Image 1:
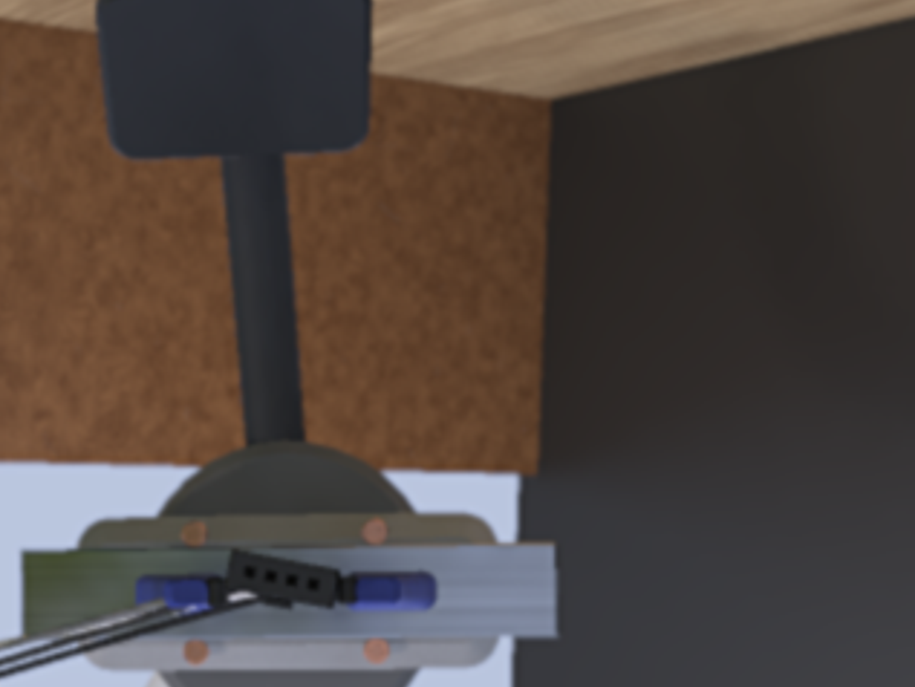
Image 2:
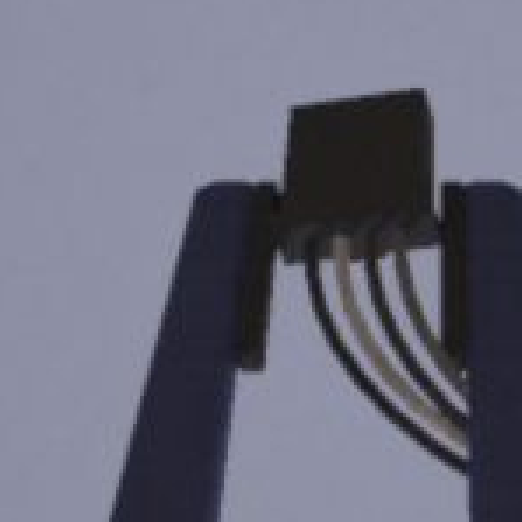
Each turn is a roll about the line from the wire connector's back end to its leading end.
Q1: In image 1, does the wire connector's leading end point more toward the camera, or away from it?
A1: Toward
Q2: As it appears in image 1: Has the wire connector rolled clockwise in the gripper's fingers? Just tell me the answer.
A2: Yes
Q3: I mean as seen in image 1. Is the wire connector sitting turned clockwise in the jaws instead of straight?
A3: Yes
